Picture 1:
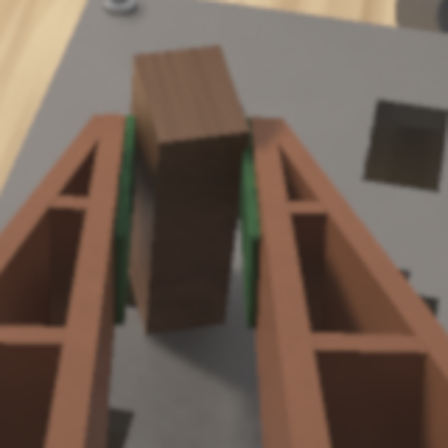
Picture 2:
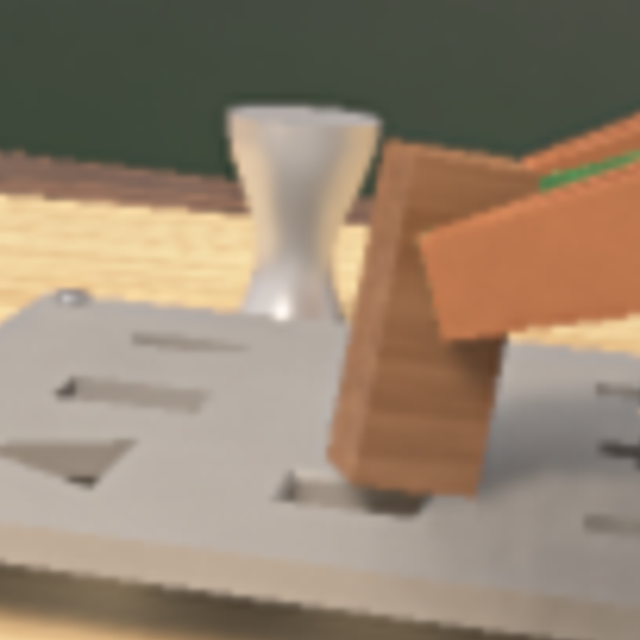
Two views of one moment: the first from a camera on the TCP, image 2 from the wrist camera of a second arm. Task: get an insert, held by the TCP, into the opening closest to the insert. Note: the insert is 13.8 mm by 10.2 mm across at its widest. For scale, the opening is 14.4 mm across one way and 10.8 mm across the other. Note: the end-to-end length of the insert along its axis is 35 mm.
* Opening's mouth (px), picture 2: [354, 493]
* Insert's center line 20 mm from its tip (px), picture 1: [182, 182]
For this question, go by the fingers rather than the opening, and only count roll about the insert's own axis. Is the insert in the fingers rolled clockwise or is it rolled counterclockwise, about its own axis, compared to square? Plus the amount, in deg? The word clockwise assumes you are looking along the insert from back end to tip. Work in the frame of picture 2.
13.5° counterclockwise
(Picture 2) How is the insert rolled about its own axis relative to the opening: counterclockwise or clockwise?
Counterclockwise
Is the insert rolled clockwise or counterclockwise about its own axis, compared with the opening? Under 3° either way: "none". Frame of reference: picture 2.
Counterclockwise
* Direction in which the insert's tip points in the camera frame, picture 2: [-0.17, 0.97, 0.20]
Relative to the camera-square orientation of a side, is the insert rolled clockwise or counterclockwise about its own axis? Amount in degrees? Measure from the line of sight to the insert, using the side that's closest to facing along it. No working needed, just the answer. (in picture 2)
20.9° counterclockwise
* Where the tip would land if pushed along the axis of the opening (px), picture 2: [398, 489]
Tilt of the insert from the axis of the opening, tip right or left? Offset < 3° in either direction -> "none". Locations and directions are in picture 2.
Left
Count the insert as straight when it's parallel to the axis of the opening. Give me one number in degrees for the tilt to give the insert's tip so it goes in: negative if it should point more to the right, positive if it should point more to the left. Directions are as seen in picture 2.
-6.2°
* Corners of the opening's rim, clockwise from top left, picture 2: [297, 471], [427, 487], [415, 516], [279, 499]
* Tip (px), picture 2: [399, 477]
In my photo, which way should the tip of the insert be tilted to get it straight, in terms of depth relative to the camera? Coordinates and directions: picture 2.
Away from the camera
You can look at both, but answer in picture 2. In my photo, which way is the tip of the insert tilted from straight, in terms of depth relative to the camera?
Toward the camera
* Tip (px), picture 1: [173, 286]
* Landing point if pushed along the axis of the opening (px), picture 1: [172, 293]
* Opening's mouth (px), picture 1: [155, 266]
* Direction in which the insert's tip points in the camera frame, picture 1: [-0.04, 0.70, 0.71]
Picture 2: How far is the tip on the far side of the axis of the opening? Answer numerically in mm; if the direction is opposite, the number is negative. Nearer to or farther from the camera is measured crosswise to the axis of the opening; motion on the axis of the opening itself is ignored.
2.7
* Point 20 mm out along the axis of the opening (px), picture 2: [369, 310]
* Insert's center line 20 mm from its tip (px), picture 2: [434, 297]
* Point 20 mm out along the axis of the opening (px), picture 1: [158, 150]
